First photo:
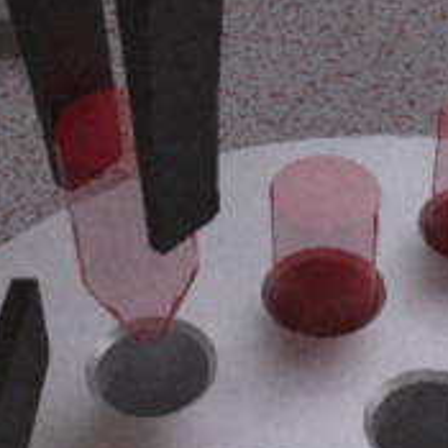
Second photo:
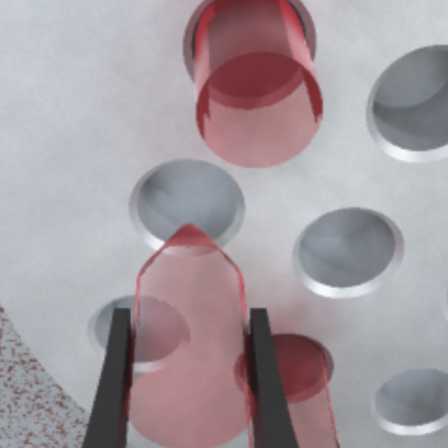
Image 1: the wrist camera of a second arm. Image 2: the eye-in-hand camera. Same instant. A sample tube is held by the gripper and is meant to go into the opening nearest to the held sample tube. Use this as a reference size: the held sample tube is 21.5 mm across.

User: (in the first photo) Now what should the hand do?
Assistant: It's lined up and straight, so slide it straight in.
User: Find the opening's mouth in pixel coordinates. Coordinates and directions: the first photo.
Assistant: (151, 365)
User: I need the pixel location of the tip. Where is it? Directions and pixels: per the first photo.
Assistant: (149, 336)
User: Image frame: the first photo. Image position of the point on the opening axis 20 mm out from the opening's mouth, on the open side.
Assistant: (141, 296)
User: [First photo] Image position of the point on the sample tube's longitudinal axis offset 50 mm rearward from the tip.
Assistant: (121, 133)
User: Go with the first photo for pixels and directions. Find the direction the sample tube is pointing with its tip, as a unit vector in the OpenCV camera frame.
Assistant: [0.00, 0.72, 0.70]
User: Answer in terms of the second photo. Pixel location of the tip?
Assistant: (189, 233)
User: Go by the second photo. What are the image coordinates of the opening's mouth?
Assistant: (187, 210)
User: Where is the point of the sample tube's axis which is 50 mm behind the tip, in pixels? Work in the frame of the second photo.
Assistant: (190, 402)
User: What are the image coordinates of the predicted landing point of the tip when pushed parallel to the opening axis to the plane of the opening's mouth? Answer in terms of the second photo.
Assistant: (189, 210)
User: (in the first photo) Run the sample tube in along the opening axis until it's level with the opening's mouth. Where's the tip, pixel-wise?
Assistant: (154, 367)
